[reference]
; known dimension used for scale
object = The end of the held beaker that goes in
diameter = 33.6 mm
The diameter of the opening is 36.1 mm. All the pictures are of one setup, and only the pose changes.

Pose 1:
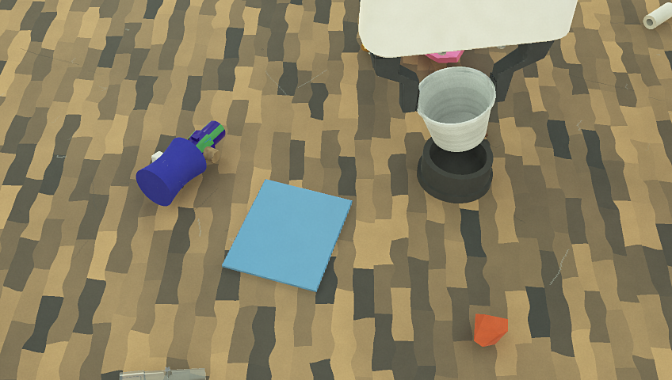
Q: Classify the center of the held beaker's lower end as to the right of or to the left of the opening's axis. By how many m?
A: Left, 0.0022 m
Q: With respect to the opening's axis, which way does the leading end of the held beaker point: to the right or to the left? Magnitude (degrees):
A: Right, 12 deg
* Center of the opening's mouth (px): (458, 154)
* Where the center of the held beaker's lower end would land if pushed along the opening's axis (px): (455, 147)

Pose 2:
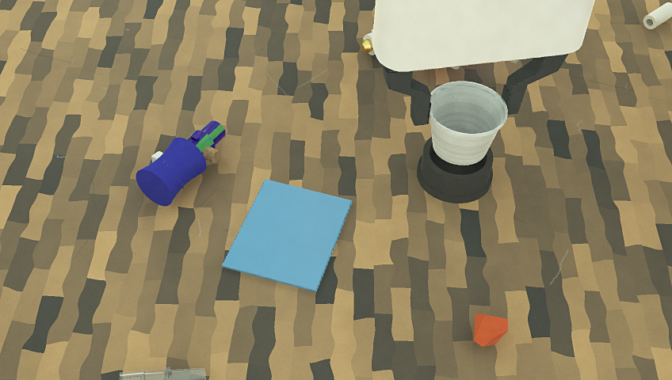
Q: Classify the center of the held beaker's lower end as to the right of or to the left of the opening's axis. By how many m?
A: 0.0000 m
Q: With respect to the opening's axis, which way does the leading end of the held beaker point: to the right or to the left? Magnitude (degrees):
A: 0 deg
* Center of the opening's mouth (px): (458, 154)
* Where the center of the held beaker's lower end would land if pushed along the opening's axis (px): (458, 154)

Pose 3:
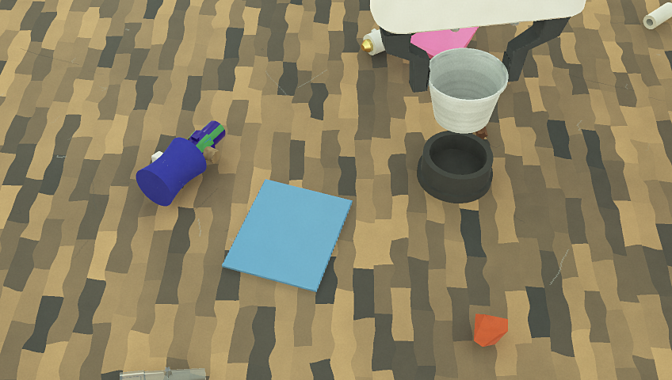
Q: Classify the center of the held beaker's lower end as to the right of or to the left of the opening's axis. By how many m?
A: Left, 0.0024 m
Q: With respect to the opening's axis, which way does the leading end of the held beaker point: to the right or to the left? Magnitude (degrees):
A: Right, 3 deg
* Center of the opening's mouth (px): (458, 154)
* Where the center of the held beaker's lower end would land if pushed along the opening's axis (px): (455, 147)

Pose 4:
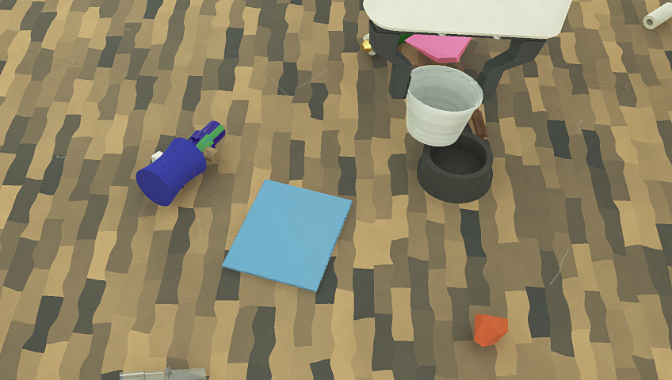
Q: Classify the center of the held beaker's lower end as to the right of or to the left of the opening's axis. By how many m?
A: Left, 0.0182 m
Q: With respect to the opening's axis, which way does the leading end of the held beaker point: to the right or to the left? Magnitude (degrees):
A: Left, 5 deg
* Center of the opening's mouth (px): (458, 154)
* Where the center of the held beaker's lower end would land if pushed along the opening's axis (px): (431, 138)

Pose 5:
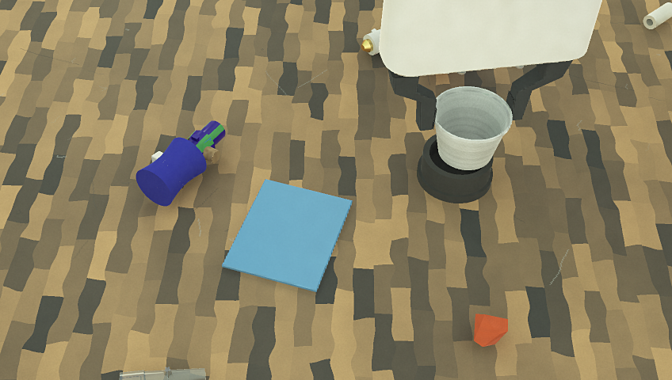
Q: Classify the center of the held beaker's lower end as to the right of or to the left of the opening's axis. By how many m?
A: Right, 0.0037 m
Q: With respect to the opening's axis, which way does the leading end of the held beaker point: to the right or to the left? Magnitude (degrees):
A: Right, 1 deg
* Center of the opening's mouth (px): (458, 154)
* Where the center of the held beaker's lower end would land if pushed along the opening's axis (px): (464, 154)

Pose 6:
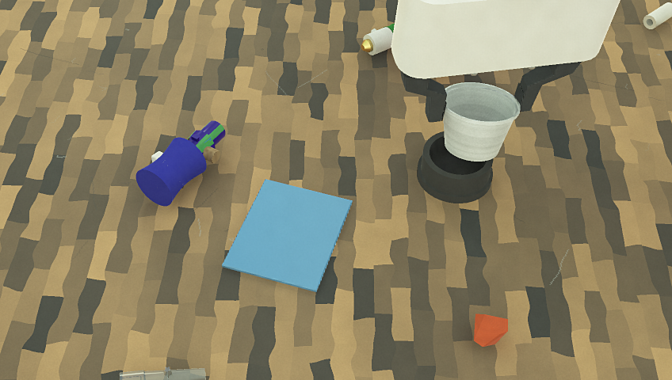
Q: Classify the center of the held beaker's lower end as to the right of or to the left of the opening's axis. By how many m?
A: Right, 0.0072 m
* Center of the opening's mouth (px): (458, 154)
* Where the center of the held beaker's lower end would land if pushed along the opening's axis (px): (470, 153)

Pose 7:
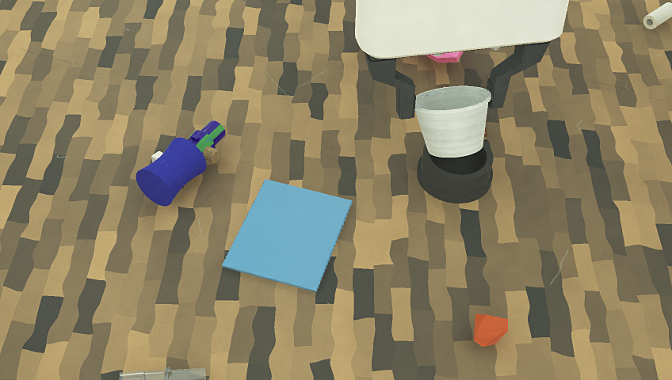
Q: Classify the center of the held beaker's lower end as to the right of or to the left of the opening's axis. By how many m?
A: Left, 0.0025 m
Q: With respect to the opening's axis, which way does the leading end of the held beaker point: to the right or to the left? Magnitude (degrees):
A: Right, 15 deg
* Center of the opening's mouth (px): (458, 154)
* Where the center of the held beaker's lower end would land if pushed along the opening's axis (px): (453, 159)

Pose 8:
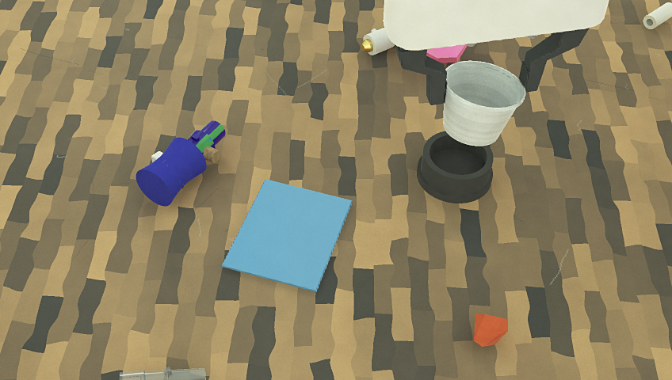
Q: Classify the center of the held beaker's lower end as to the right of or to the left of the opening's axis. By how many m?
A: Right, 0.0045 m
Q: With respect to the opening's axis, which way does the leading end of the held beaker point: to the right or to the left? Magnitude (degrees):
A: Left, 5 deg
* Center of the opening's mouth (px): (458, 154)
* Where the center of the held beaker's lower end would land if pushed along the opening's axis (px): (463, 164)
